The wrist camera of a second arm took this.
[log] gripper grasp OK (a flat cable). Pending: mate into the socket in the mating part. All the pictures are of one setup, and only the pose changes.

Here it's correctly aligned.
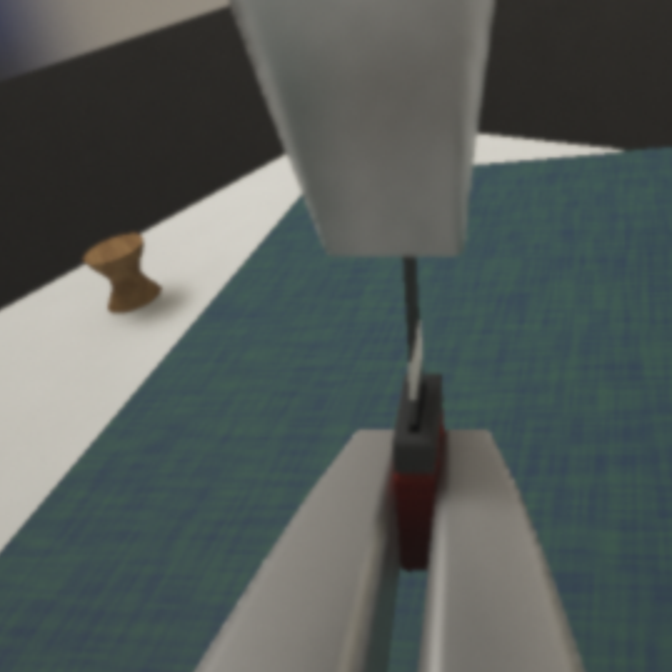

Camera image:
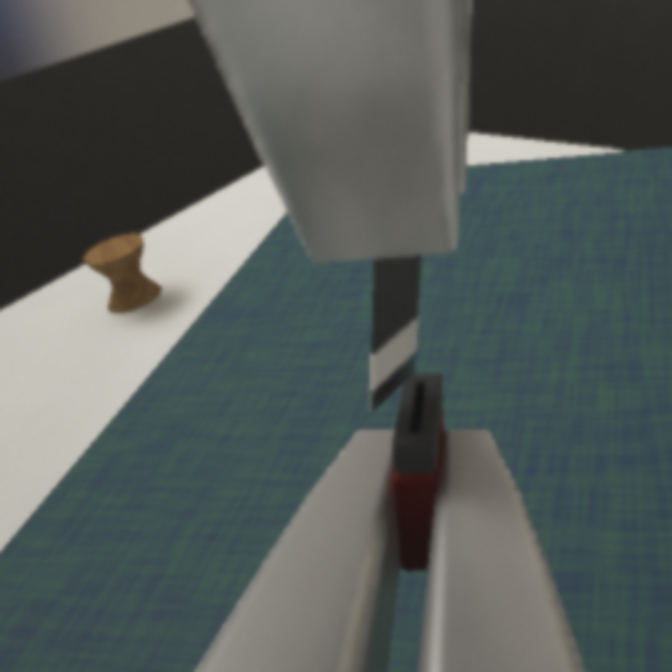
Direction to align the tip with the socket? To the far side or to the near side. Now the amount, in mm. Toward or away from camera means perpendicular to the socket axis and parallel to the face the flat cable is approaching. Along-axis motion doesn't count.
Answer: 0.6 mm to the near side
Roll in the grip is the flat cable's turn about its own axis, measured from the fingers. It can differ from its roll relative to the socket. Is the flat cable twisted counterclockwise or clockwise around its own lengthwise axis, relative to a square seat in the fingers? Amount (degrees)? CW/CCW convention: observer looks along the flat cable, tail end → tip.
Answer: 30° clockwise
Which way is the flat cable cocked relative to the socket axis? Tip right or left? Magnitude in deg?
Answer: 5° left
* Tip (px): (392, 390)
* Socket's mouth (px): (418, 405)
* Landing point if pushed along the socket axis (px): (393, 405)

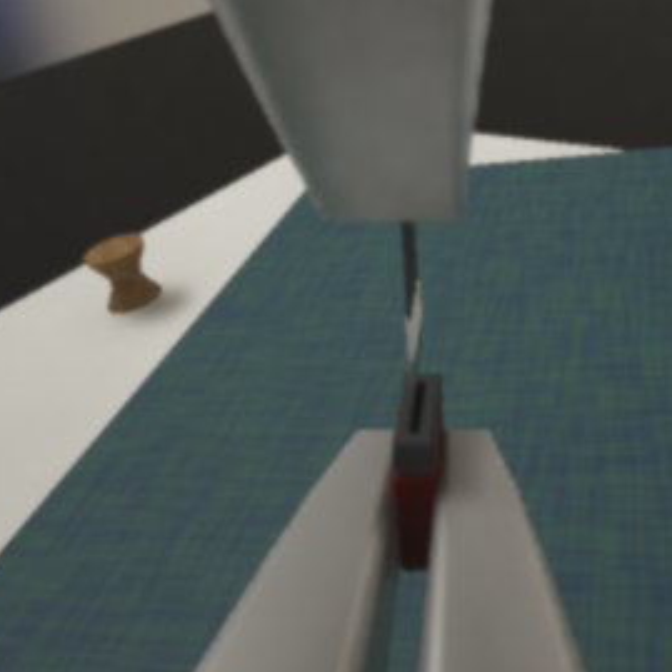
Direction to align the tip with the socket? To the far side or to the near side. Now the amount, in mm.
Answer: 0.0 mm
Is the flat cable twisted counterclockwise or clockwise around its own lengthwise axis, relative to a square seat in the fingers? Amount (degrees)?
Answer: 0°
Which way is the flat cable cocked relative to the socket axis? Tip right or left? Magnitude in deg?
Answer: 0°
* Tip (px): (416, 363)
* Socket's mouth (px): (418, 405)
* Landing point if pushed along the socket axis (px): (418, 405)

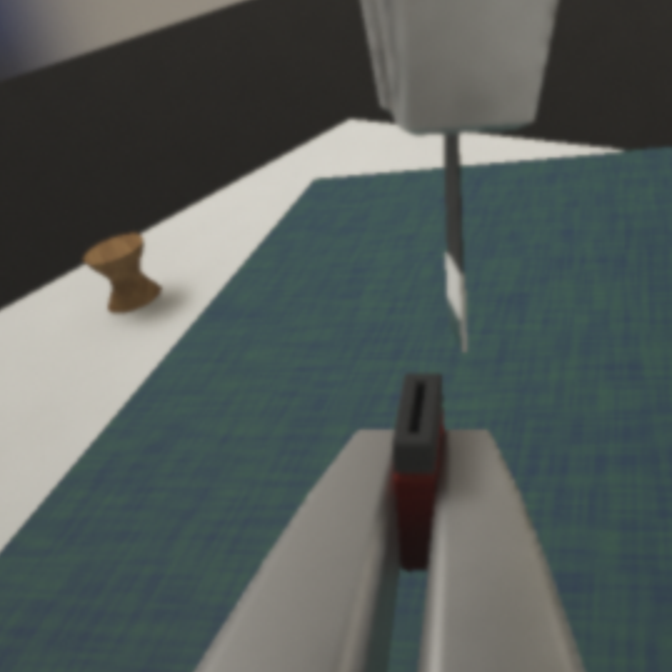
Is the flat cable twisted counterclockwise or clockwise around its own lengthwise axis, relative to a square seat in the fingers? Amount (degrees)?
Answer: 0°
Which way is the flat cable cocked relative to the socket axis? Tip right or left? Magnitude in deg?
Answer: 0°
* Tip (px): (457, 336)
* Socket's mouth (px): (418, 405)
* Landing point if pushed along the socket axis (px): (459, 404)

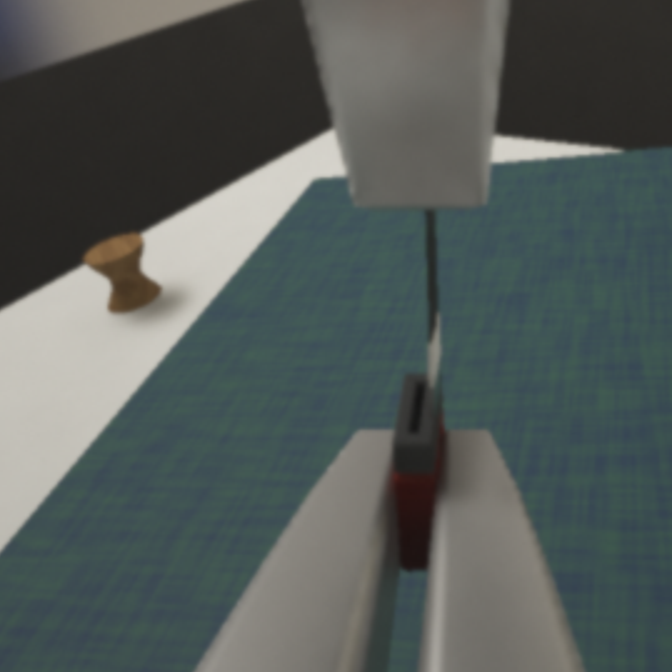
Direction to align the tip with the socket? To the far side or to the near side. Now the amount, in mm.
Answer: 1.9 mm to the far side
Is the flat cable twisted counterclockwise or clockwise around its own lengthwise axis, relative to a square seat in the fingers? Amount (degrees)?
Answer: 0°
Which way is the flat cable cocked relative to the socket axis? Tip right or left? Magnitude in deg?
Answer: 1° left
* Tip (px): (435, 398)
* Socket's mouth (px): (418, 405)
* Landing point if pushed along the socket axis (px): (436, 413)

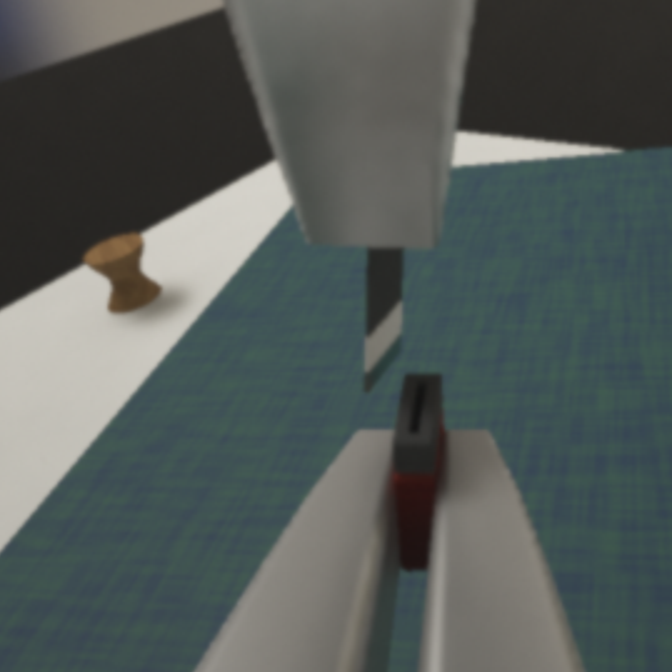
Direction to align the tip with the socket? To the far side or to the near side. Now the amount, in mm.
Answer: 7.2 mm to the near side
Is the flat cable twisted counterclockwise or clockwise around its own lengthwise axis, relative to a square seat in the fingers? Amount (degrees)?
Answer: 22° clockwise
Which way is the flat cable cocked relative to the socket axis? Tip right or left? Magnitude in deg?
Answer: 5° left
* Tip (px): (382, 371)
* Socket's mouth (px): (418, 405)
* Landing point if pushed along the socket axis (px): (382, 373)

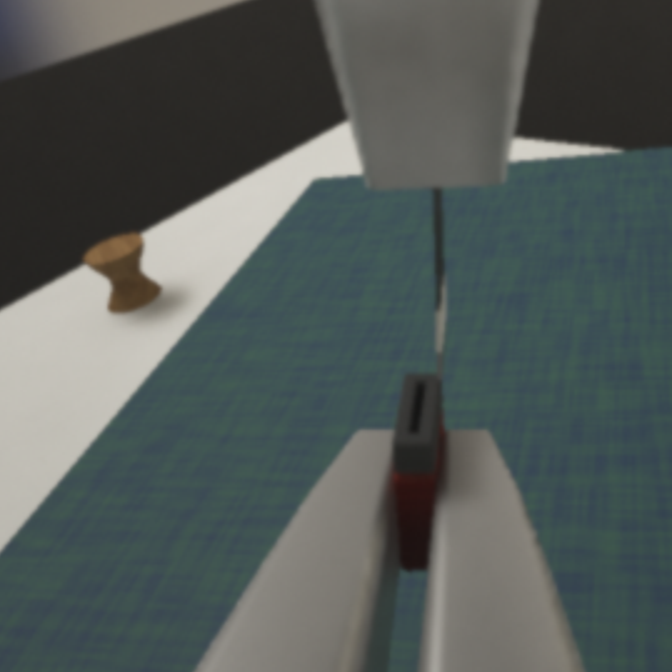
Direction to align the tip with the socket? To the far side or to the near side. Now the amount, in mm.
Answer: 0.0 mm
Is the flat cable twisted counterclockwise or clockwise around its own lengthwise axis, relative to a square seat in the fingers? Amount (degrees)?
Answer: 4° clockwise
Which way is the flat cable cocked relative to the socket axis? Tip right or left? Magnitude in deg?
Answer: 1° left
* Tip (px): (442, 357)
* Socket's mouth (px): (418, 405)
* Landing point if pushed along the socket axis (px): (444, 403)

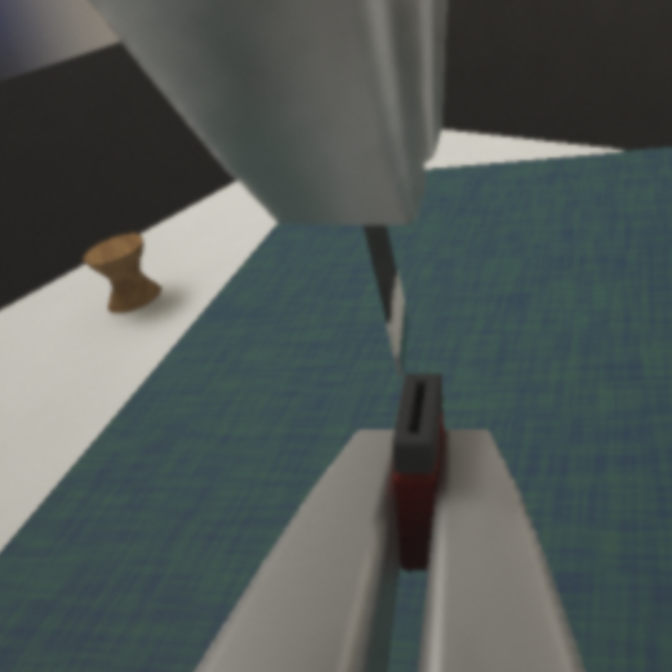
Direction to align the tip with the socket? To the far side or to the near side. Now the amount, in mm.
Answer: 1.2 mm to the near side
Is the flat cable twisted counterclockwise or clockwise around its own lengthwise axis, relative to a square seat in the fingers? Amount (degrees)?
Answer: 7° counterclockwise
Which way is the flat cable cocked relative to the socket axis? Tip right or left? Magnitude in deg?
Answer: 6° right
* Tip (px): (403, 347)
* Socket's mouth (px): (418, 405)
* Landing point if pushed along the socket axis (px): (407, 400)
